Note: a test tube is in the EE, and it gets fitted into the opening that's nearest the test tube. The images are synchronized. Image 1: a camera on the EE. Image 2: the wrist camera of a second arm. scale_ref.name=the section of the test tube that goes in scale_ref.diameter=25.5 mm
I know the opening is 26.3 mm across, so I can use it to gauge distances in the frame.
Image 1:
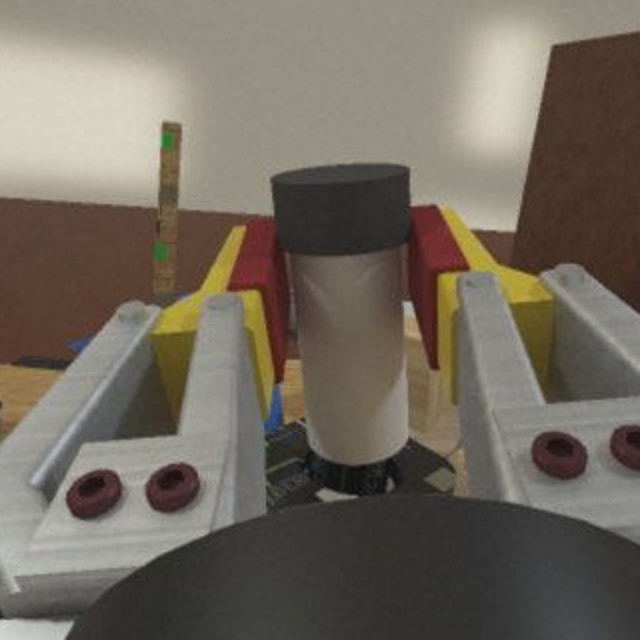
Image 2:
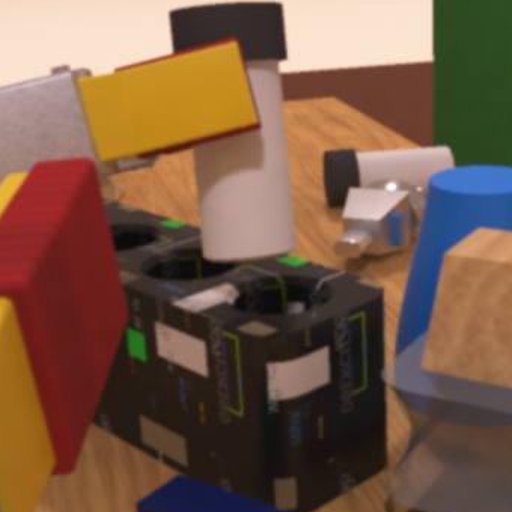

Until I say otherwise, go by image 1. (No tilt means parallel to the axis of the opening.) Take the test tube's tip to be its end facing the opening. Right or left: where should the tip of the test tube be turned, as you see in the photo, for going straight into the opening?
left
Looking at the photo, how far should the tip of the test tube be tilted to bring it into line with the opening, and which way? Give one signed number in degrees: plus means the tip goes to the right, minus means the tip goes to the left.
-10.5°
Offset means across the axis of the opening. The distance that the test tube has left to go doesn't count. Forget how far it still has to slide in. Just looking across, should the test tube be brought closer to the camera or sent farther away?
farther away
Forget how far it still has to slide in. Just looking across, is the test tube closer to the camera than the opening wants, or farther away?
closer
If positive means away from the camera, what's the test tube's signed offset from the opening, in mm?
-7.4 mm
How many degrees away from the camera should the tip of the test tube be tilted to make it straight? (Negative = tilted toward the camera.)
-4.5°
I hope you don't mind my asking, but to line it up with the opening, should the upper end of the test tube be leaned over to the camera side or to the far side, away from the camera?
Far side
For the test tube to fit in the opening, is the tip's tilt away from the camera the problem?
Yes
